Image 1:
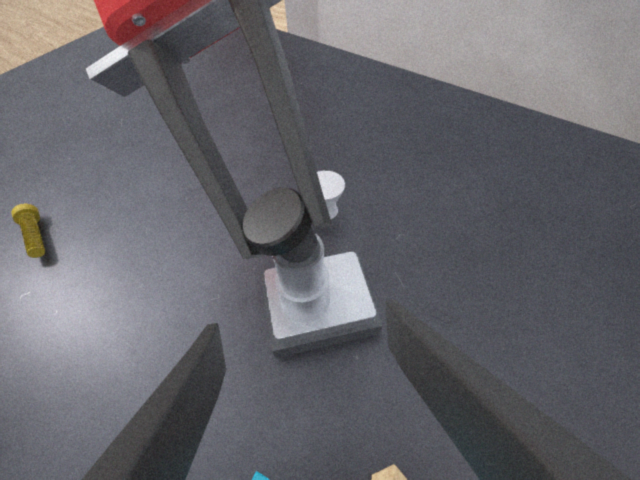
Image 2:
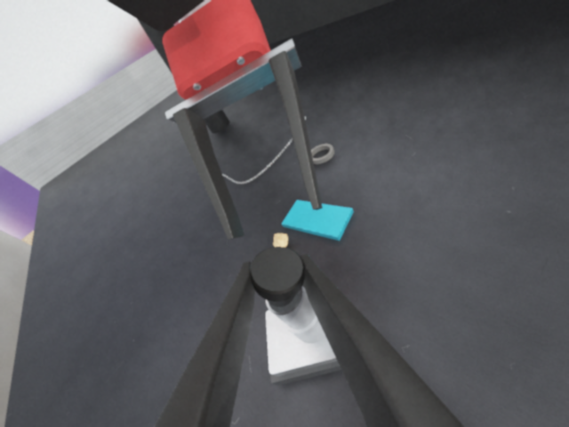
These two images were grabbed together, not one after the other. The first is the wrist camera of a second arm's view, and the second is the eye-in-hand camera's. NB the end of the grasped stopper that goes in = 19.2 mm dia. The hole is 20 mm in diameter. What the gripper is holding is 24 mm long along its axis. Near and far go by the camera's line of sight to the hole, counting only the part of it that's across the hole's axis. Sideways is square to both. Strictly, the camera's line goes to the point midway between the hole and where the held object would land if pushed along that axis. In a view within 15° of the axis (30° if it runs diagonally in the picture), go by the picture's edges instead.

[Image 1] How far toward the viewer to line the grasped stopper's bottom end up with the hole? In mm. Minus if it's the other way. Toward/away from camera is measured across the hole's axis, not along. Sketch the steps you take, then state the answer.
Image 1: leading end at [299, 245], hole at [297, 249]
Image 2: leading end at [279, 291], hole at [283, 294]
Let g be the gap along the axis, d the offset away from image 1's camera, and s the offset to the right in image 1
s ≈ 0.8 mm
In image 1 it looks 1.5 mm out along the axis: 0.58 g + 0.82 d = 1.5
In image 2 it looks 2.5 mm out along the axis: 0.56 g - 0.66 d + 0.51 s = 2.5
Solving: g = 3.2 mm, d = -0.4 mm
=> -0.4
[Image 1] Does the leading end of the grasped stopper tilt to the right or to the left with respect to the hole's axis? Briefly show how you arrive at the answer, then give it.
Leading end at [299, 245]
20 mm back along its center line: [276, 220]
If it were straight, that would be at [294, 215]
The difference has a component of 18.7 px to the left
At about 2.6 px/mm, that's 18.7 / 2.6 = 7.2 mm
Its tail end leans asin(7.2 / 20) = 21° that way, so its leading end points to the right
=> Right
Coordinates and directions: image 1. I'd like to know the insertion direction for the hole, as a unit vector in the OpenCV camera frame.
[0.05, 0.59, 0.81]
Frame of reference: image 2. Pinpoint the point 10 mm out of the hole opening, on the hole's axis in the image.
[276, 286]
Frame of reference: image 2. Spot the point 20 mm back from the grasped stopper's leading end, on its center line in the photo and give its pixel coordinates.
[277, 272]
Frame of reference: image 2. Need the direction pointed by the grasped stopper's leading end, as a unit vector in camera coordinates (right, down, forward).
[0.05, 0.72, 0.69]
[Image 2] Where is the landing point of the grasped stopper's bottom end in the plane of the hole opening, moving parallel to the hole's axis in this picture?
[282, 294]
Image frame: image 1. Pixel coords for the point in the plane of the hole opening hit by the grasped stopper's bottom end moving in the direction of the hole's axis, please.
[299, 249]
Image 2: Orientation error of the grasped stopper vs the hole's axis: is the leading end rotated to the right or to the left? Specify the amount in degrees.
Left, 17 degrees
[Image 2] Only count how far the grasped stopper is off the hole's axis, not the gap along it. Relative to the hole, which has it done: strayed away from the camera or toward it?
away
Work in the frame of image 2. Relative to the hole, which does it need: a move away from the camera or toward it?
toward
